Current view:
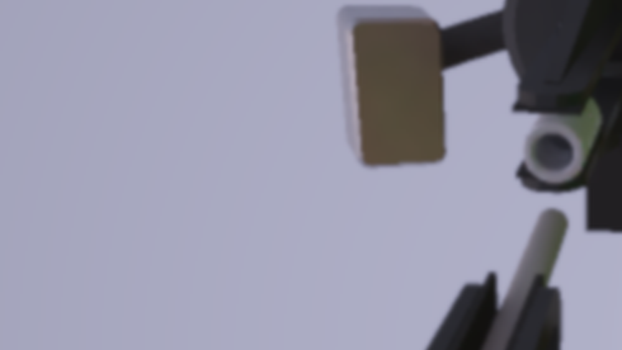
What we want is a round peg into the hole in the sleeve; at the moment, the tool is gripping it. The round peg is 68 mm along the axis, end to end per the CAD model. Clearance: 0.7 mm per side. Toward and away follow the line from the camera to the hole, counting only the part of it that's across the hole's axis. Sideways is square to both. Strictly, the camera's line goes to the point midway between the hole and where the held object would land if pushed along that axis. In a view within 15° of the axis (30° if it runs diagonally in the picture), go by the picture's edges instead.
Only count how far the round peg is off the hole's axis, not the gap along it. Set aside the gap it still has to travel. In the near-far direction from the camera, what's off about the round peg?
It's too far from the camera.
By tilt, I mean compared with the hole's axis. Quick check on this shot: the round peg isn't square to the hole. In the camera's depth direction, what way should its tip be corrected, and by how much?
Away from the camera, 2°
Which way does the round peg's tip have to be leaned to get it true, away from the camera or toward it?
Away
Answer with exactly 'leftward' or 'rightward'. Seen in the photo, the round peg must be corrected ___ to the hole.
leftward
